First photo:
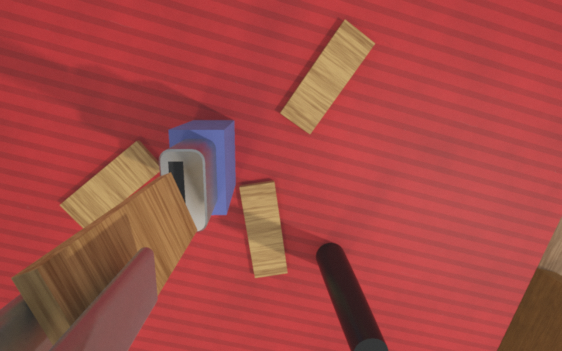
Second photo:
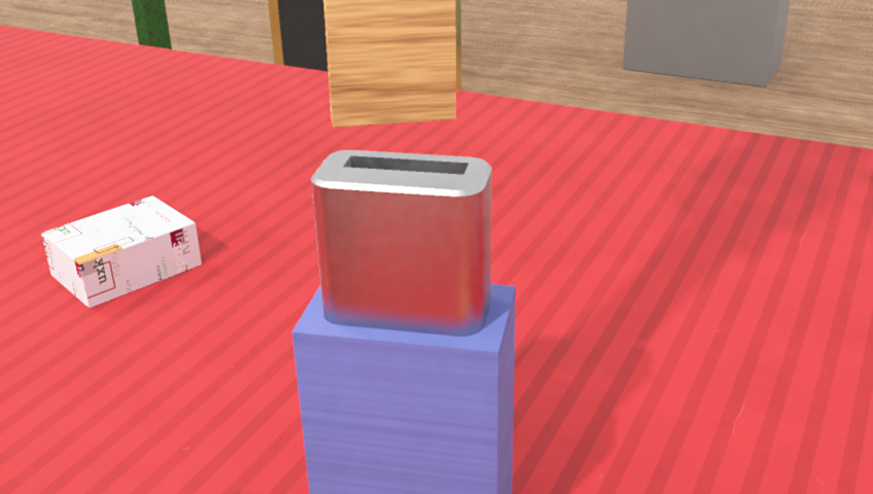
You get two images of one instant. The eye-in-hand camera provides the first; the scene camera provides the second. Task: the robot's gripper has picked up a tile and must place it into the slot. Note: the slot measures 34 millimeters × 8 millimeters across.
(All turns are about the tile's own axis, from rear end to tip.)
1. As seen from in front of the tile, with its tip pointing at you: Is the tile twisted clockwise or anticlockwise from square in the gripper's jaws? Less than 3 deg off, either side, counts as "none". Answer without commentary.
clockwise

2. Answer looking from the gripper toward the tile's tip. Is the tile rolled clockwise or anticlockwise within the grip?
anticlockwise

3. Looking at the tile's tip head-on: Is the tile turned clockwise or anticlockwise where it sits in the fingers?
clockwise
